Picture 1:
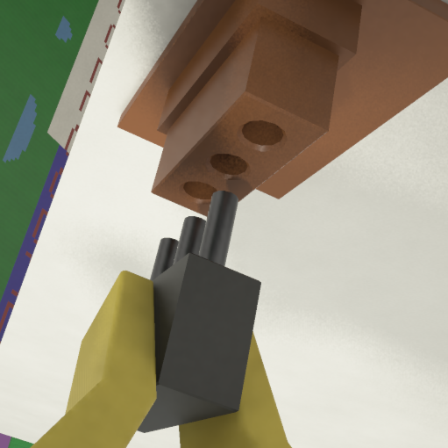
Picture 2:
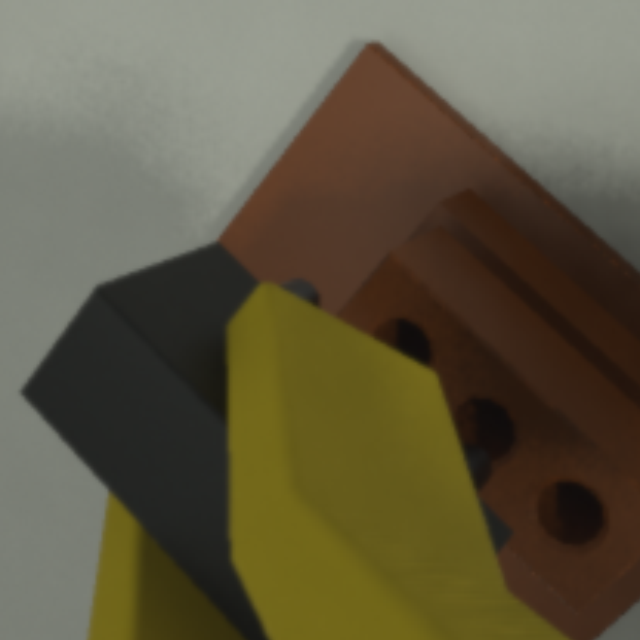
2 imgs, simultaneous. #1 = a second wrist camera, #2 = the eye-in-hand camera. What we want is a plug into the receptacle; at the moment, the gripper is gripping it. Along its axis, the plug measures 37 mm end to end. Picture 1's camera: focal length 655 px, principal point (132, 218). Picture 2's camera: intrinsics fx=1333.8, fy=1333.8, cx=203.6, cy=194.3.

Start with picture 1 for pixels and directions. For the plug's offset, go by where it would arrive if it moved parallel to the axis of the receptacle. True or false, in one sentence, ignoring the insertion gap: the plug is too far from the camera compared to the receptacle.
True, it is too far from the camera.
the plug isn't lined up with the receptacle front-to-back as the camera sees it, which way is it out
back, away from the camera
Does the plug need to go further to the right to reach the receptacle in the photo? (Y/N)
Y
